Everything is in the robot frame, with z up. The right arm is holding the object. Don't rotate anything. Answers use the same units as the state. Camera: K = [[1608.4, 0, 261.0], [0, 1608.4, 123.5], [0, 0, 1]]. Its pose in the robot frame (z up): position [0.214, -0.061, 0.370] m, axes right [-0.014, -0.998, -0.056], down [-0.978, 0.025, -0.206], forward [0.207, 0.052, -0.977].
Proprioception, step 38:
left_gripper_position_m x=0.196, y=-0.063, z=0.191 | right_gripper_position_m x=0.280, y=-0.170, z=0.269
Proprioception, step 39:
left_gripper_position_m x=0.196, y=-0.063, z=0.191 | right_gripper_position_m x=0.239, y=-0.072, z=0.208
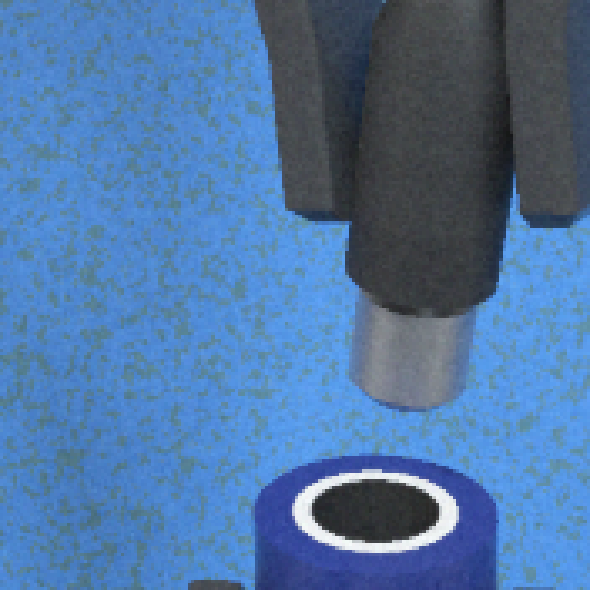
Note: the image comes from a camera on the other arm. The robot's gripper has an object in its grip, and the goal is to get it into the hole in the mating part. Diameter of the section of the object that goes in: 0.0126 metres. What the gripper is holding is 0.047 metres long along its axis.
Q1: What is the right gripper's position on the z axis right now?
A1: 0.208 m
